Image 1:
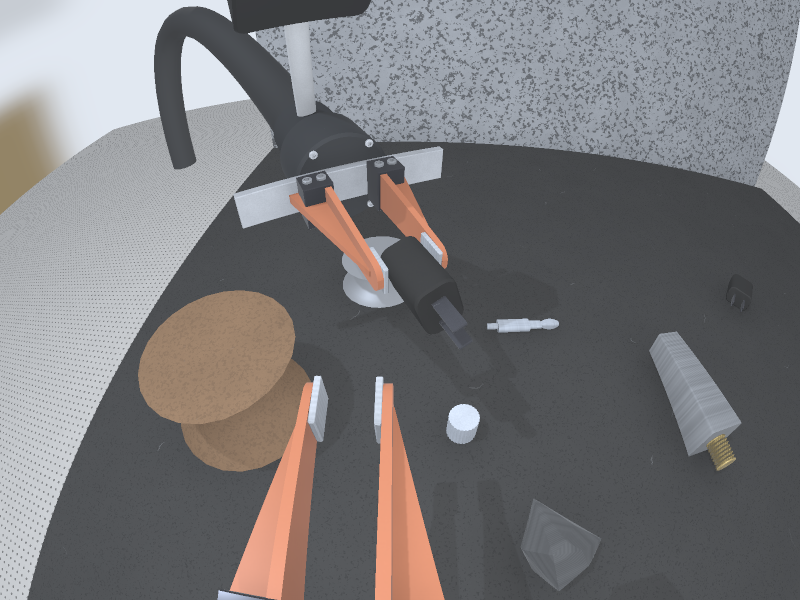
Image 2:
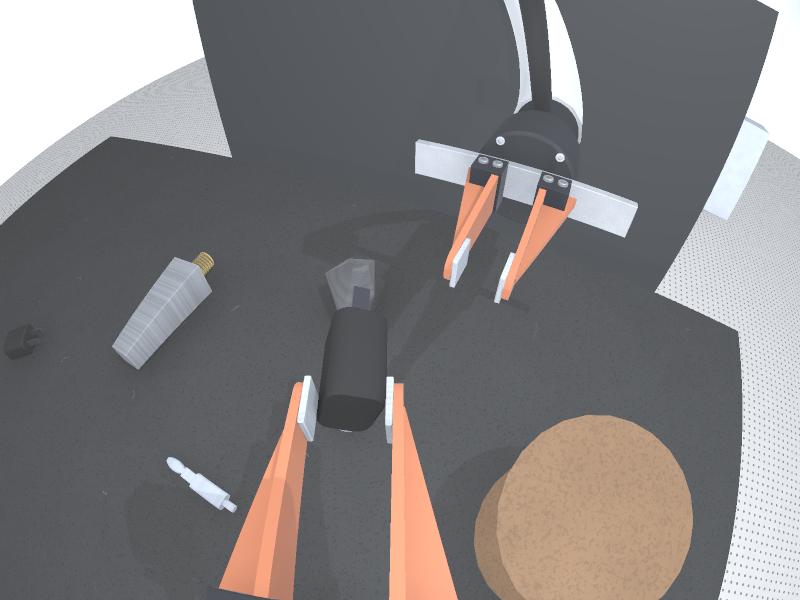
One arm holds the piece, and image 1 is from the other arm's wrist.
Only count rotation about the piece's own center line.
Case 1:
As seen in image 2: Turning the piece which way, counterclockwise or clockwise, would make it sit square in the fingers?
Counterclockwise

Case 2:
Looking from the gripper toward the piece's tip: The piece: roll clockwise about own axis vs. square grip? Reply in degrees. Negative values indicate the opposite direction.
+19

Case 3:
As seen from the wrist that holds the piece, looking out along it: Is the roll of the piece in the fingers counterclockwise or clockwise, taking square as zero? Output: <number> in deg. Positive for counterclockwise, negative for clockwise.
-19
